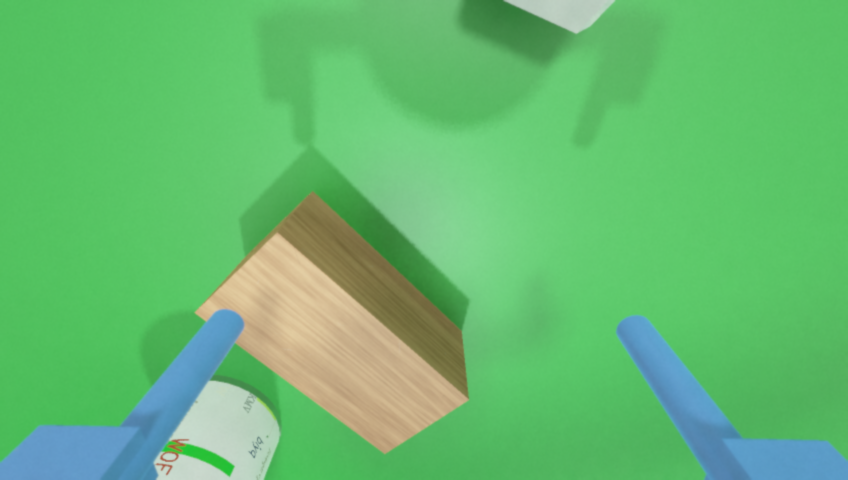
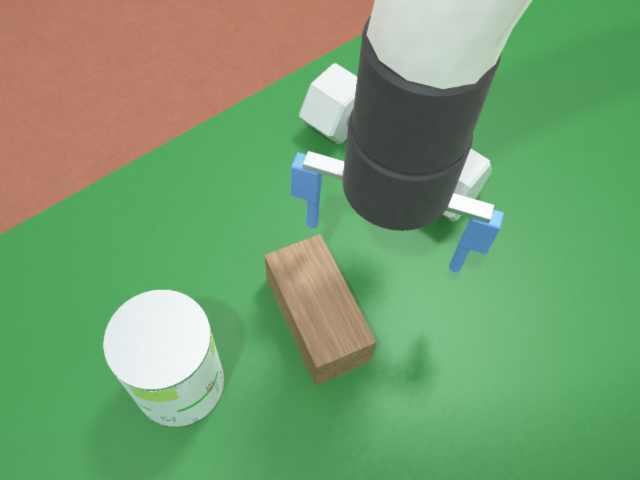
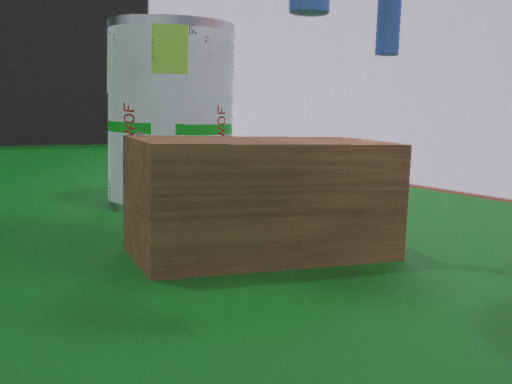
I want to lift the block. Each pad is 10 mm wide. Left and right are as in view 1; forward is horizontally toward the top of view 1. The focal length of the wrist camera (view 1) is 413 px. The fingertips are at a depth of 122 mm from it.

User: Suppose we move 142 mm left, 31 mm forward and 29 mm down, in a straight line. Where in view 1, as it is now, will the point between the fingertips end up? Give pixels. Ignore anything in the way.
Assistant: (6, 191)

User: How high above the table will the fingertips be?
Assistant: 57 mm

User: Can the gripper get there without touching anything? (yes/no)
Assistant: yes

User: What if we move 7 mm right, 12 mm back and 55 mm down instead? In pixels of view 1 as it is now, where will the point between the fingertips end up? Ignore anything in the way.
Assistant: (446, 271)

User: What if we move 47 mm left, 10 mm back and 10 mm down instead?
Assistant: (287, 329)
